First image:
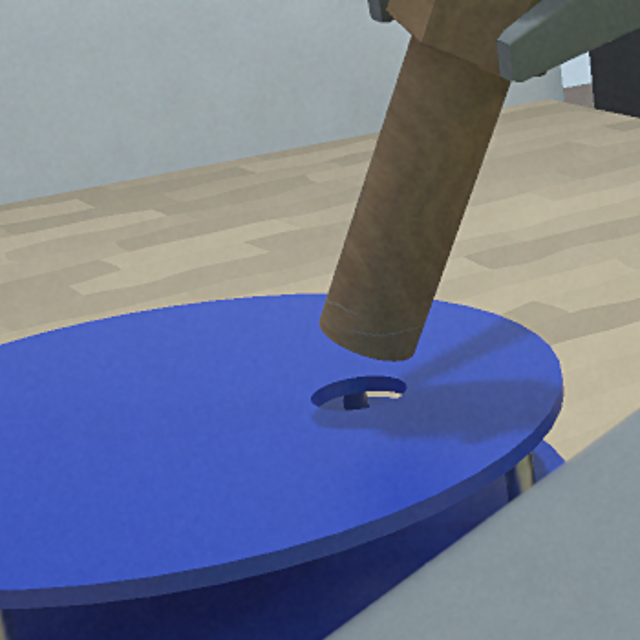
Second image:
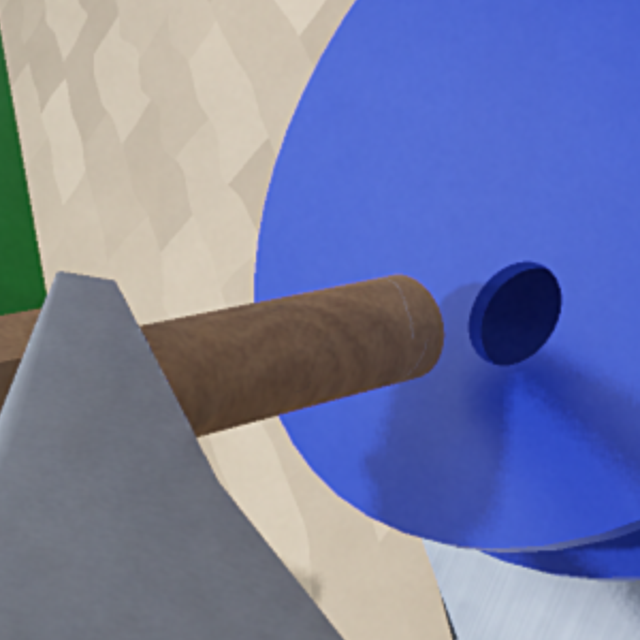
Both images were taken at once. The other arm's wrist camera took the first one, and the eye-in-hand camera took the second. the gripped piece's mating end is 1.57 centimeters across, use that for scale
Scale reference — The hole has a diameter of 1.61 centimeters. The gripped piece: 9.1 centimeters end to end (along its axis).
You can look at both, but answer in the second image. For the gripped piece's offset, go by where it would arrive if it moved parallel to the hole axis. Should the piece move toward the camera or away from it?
toward
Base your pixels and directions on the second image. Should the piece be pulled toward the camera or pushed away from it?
pulled
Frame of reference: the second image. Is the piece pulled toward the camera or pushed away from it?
pushed
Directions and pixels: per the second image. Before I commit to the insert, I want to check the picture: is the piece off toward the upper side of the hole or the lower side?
It's off toward the lower side in the picture.
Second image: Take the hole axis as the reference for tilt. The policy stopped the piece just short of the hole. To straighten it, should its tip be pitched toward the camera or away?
Its tip should be pitched toward the camera.
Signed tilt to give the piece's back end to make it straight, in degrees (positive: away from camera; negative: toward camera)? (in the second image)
+10°
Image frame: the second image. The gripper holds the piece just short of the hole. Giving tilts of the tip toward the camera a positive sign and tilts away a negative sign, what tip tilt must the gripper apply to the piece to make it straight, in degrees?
+10°
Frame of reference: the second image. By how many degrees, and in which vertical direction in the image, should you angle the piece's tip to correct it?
25° down
